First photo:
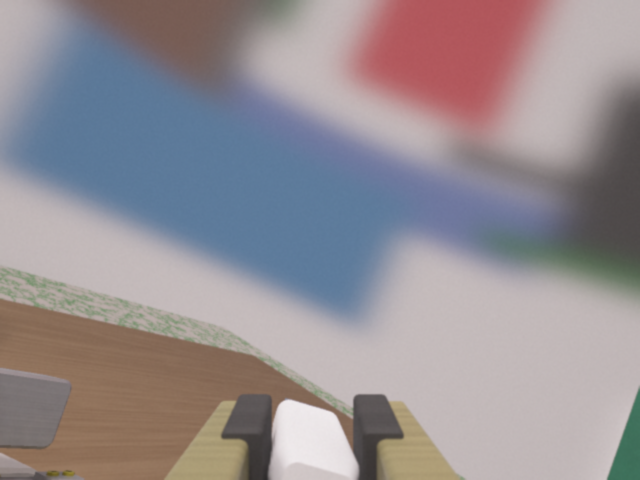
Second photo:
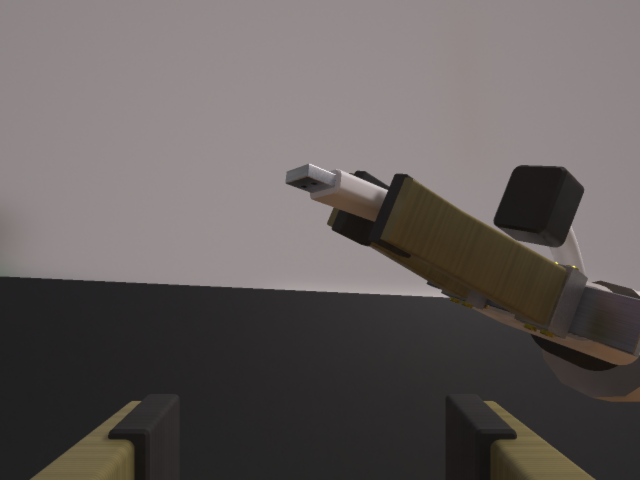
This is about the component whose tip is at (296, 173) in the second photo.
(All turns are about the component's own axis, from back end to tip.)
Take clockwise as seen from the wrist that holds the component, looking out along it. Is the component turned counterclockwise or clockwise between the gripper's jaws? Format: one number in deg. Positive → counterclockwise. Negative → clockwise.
-16

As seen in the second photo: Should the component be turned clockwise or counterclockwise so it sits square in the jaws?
Clockwise
